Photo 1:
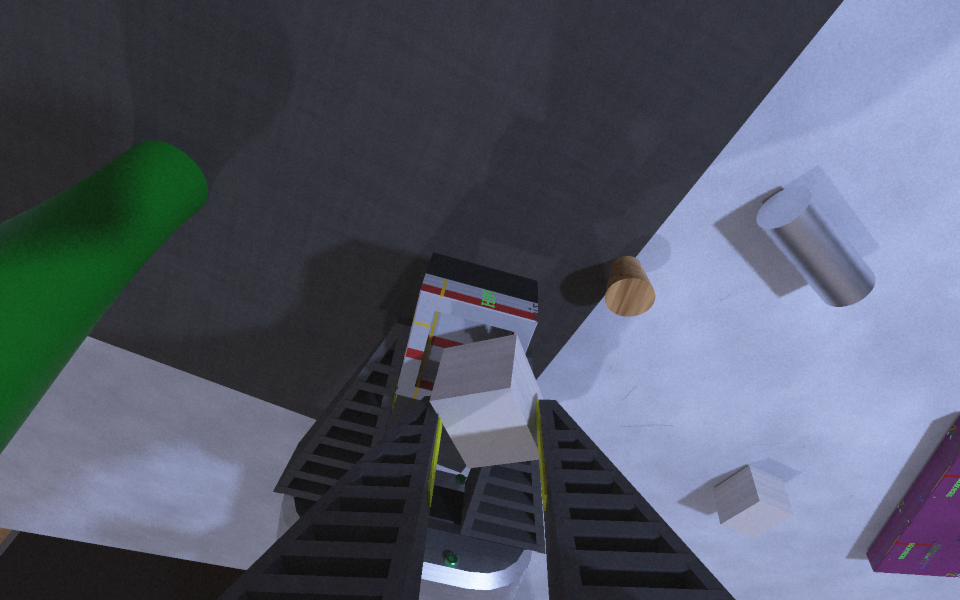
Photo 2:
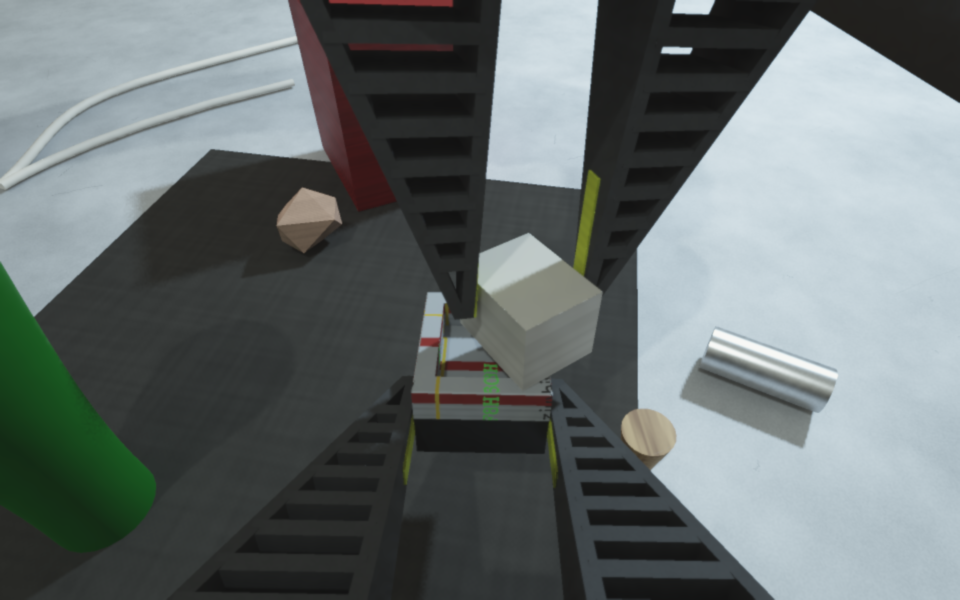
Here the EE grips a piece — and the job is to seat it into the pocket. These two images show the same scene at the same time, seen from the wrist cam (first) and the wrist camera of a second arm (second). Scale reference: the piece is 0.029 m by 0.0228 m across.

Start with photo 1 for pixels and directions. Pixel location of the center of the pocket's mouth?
(462, 360)
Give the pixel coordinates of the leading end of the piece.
(496, 376)
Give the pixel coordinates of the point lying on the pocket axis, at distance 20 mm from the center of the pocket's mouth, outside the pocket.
(454, 406)
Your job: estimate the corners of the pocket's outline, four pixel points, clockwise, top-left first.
(434, 310), (514, 332), (487, 405), (414, 386)
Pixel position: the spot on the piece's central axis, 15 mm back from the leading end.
(490, 413)
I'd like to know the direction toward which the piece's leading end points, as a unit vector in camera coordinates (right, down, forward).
[0.12, -0.60, 0.79]
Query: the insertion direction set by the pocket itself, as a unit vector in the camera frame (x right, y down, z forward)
[0.07, -0.54, 0.84]
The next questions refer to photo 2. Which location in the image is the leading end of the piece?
(524, 337)
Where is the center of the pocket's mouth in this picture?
(483, 337)
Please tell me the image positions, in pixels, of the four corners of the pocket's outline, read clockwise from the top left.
(443, 302), (524, 304), (529, 378), (434, 376)
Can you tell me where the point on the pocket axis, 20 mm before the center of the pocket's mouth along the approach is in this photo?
(484, 278)
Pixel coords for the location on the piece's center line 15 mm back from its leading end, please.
(526, 296)
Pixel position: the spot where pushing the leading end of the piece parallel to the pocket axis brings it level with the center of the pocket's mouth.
(523, 341)
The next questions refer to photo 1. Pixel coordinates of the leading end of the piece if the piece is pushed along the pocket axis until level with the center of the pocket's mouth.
(496, 372)
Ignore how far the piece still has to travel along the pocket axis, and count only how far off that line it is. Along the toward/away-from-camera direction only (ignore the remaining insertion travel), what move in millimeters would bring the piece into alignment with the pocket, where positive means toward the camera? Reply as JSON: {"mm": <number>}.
{"mm": 3.1}
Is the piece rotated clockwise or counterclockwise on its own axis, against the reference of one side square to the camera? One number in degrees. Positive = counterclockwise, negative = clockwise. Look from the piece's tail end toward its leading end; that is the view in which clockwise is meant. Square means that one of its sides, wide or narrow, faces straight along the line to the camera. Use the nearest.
25
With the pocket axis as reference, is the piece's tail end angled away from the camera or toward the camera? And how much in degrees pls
4° away
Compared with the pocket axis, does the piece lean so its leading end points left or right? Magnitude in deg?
2° right
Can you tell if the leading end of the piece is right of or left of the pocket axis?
Right
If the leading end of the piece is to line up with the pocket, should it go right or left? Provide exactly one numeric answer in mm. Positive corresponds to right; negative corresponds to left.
-10.8
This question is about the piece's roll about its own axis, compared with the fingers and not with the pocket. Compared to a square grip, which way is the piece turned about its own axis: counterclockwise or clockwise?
Counterclockwise
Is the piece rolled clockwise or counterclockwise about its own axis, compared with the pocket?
Counterclockwise
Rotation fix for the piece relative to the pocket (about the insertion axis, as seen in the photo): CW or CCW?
CW
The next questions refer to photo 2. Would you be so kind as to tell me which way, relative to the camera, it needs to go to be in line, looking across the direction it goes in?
Away from the camera
